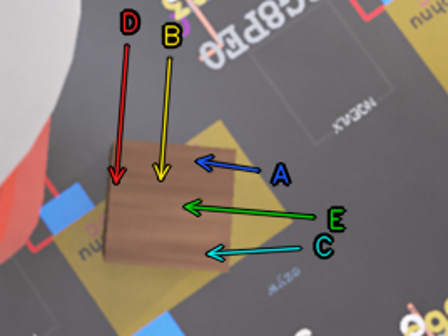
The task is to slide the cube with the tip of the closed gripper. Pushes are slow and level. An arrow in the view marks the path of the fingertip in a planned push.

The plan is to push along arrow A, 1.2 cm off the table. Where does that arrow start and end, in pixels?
From [258, 170] to [197, 161]

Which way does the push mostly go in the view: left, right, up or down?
left

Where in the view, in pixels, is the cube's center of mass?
[162, 205]

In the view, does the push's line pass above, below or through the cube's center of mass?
Above it

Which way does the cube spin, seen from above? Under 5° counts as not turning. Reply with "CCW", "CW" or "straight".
CCW
